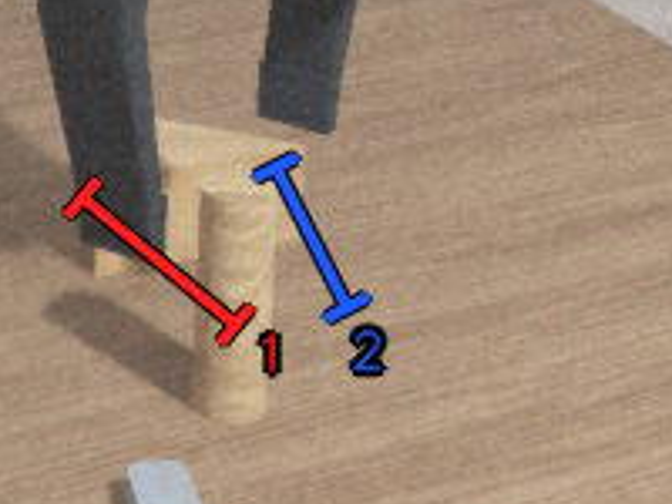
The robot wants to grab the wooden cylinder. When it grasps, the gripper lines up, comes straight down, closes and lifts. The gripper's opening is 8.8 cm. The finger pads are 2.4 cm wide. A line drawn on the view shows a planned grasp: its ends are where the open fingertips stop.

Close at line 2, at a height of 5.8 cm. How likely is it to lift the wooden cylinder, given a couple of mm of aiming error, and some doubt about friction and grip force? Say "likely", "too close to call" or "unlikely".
unlikely
